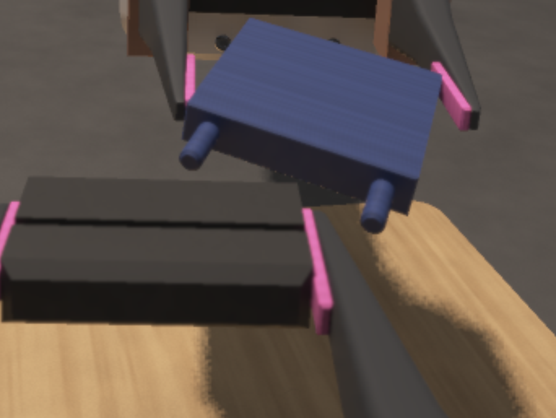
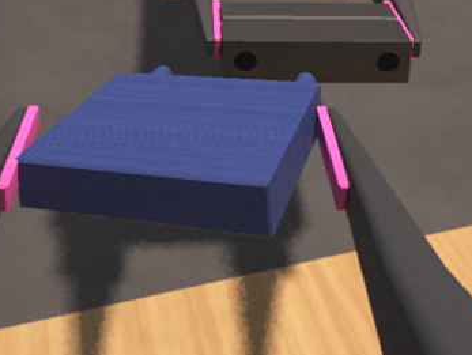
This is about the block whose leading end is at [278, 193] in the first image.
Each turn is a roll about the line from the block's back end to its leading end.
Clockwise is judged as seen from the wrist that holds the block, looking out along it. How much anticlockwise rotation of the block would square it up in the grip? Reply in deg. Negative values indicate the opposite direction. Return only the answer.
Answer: -5.8

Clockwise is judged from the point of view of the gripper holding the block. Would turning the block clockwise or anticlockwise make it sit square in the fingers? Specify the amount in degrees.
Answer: 5.8° clockwise
